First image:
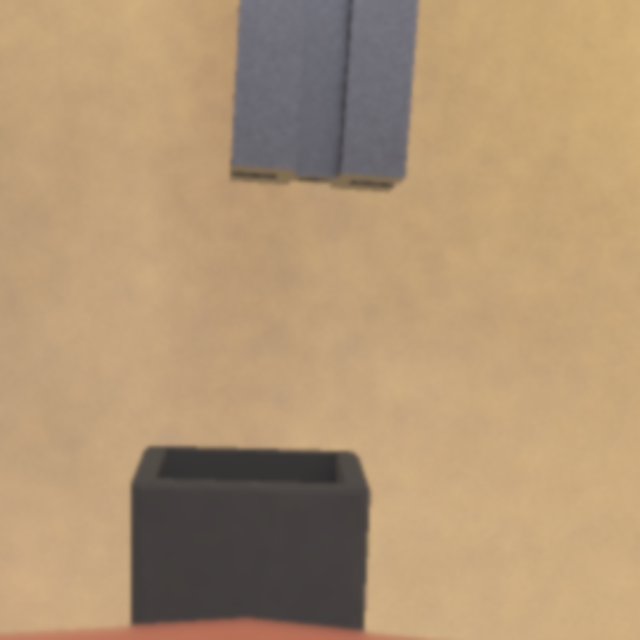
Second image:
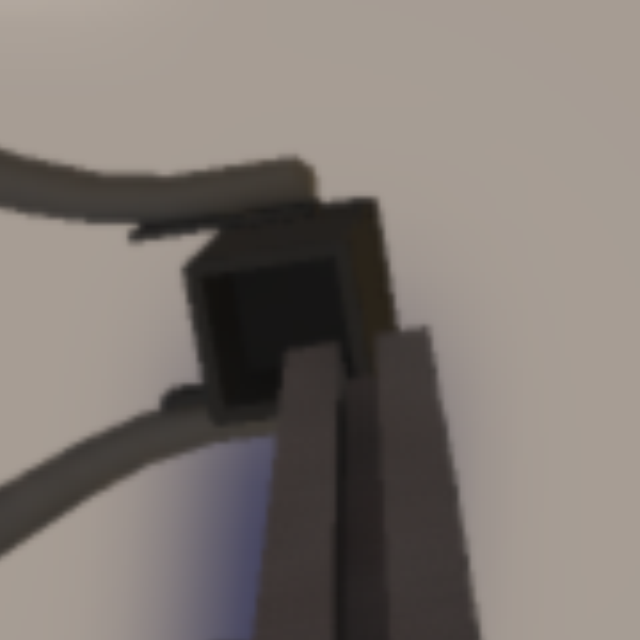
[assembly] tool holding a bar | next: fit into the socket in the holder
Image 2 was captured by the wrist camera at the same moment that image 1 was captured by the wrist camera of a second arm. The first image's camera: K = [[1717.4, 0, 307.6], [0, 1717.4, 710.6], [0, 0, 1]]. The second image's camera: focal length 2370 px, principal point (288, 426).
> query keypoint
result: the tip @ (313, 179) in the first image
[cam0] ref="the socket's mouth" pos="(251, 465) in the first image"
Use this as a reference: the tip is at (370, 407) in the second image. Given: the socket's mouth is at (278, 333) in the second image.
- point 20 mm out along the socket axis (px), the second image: (254, 369)
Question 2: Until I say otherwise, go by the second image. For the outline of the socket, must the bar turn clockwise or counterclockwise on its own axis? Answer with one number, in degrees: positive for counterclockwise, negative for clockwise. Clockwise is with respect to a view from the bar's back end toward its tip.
-1
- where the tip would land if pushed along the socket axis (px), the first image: (304, 444)
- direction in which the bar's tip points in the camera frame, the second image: [0.03, -0.25, 0.97]
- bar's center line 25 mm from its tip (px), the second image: (372, 472)
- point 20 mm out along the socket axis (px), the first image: (256, 226)
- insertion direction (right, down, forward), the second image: [0.13, -0.23, 0.96]
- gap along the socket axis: 24 mm
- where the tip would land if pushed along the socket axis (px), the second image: (389, 360)
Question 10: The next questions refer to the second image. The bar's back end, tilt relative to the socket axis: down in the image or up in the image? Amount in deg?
down, 1°
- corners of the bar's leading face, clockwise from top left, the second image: (285, 351), (428, 325), (453, 462), (313, 487)
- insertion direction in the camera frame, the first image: [-0.03, 0.95, 0.31]
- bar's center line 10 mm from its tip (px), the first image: (321, 61)
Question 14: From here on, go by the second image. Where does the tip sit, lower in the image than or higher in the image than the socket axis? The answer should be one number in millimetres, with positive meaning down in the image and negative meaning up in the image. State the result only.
3
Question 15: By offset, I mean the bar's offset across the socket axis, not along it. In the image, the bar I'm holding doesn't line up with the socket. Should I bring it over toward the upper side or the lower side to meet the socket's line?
upper
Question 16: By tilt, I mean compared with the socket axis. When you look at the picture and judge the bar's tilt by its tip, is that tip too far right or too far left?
The tip is too far left.
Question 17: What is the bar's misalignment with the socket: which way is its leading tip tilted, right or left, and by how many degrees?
Left, 6 degrees
